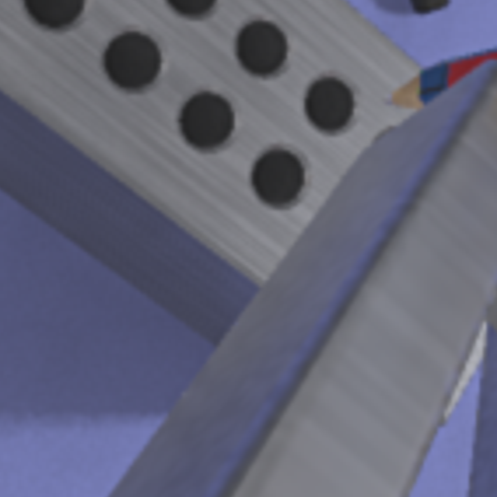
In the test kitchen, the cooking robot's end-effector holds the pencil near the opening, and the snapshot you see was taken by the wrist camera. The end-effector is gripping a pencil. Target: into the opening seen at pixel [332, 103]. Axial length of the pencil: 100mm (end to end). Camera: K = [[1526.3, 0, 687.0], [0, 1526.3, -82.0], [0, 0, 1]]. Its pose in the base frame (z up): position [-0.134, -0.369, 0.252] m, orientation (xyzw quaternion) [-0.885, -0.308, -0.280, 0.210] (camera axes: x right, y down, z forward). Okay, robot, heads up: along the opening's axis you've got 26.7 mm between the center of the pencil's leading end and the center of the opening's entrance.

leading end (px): [385, 101]
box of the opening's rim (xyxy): [307, 76, 357, 130]
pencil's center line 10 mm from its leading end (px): [427, 91]
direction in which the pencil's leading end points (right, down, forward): [-0.66, 0.20, 0.72]
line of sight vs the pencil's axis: 31°
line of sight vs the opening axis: 27°
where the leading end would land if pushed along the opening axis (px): [296, 121]
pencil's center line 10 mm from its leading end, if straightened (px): [423, 92]
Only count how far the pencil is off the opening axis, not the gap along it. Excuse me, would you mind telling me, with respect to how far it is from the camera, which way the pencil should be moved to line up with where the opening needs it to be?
Farther from the camera
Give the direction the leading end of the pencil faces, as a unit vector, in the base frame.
[-0.04, -0.04, -1.00]
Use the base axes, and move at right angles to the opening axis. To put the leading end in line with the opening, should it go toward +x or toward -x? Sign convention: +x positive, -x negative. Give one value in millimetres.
2.8
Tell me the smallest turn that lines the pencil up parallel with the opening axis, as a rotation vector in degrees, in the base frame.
[2, -2, 0]
